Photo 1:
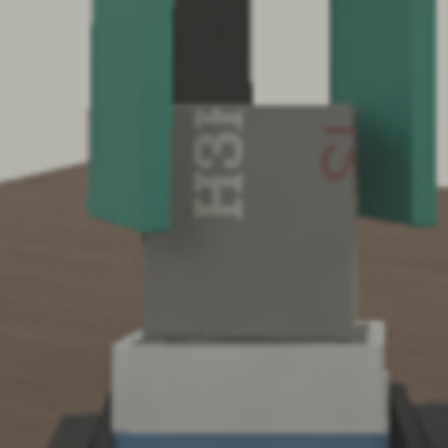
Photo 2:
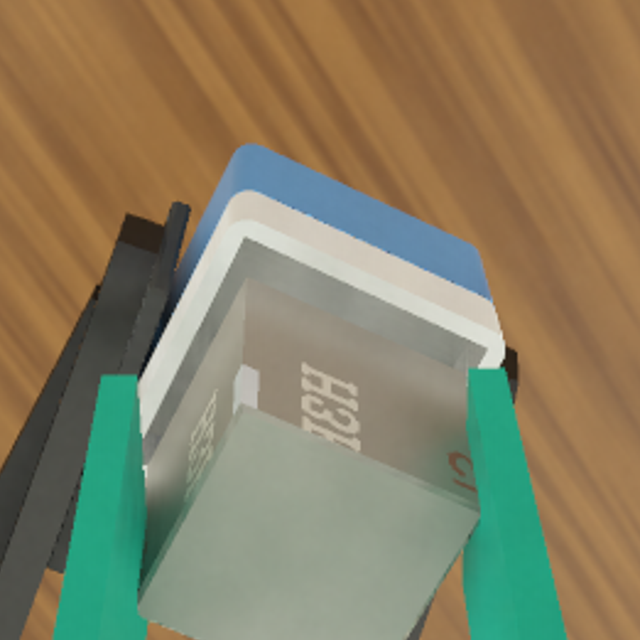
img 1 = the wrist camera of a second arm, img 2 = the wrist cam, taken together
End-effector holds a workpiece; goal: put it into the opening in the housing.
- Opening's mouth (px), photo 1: (257, 332)
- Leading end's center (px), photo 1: (256, 323)
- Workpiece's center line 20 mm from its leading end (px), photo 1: (257, 142)
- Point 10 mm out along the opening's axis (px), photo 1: (255, 241)
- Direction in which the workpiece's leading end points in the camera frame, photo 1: [-0.01, 0.99, -0.11]
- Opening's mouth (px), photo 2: (307, 405)
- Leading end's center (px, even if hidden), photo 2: (302, 418)
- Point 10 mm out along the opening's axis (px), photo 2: (308, 452)
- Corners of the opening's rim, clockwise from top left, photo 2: (244, 236), (488, 348), (365, 561), (132, 459)
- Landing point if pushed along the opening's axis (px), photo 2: (302, 414)
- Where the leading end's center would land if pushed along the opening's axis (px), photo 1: (256, 333)
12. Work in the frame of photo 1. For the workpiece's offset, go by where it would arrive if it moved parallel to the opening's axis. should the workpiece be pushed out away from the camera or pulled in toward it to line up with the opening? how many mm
pushed out away from the camera, 1.0 mm
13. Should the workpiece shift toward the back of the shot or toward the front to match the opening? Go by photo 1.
Toward the back
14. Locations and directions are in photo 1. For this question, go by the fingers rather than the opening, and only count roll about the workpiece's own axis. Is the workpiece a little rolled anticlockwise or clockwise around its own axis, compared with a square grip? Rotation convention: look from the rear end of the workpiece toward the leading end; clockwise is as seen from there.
Clockwise
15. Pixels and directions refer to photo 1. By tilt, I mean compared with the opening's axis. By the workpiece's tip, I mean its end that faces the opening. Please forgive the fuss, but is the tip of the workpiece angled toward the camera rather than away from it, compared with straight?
No
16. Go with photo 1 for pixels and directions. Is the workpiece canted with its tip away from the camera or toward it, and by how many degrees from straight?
Tip away from the camera, 4°
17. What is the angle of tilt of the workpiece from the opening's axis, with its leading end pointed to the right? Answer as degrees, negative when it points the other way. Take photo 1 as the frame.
-1
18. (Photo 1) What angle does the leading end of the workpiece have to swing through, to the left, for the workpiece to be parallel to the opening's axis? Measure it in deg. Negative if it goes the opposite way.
-1
